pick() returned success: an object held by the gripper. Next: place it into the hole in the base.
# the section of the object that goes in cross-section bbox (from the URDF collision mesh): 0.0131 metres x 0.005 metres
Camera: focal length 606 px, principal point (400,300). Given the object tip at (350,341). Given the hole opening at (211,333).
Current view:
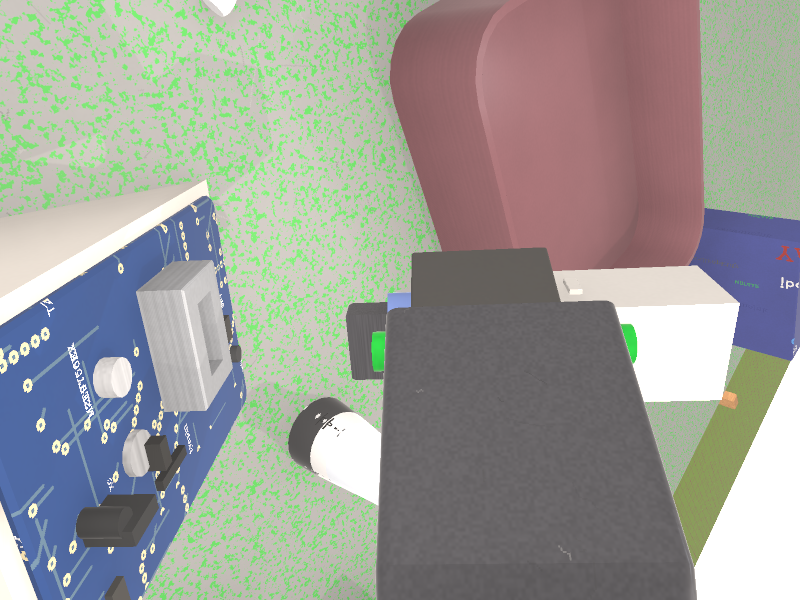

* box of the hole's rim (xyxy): [197, 290, 223, 376]
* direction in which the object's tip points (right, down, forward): [-1.00, 0.04, 0.06]
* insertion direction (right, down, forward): [-1.00, 0.04, 0.06]
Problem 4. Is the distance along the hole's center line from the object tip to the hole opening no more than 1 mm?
no
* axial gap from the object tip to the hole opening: 27.5 mm
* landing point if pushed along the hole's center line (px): (202,346)
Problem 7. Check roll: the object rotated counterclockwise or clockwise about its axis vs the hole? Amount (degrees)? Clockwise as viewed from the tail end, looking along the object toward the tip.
2° counterclockwise
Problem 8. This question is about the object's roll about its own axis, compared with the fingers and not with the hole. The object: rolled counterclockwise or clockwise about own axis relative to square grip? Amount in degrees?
23° clockwise
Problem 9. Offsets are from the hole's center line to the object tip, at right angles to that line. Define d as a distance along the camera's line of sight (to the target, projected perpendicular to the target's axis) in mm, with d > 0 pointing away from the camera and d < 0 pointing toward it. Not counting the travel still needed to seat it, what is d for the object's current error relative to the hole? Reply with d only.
-4.2
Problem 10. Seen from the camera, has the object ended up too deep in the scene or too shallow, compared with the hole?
Too shallow
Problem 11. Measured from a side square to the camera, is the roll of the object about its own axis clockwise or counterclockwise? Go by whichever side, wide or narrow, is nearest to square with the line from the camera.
counterclockwise
